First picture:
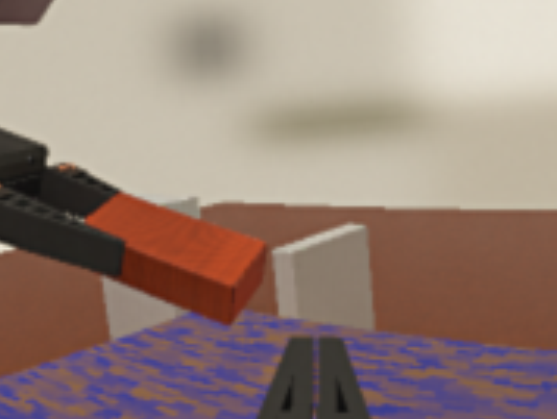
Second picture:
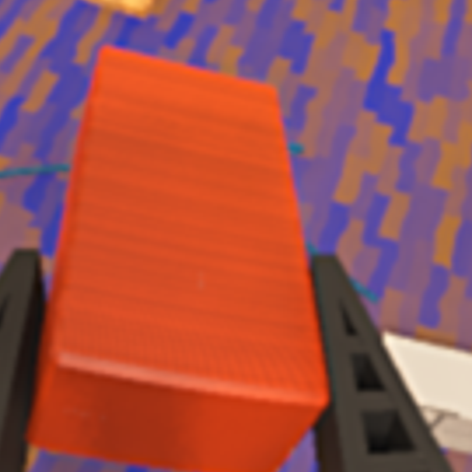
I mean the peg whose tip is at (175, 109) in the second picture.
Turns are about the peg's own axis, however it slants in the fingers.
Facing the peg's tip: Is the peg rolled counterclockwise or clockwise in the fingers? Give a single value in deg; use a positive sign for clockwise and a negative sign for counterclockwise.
-15
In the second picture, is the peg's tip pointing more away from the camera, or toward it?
away
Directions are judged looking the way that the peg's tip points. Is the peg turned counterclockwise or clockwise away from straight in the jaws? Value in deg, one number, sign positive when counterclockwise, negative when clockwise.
-15
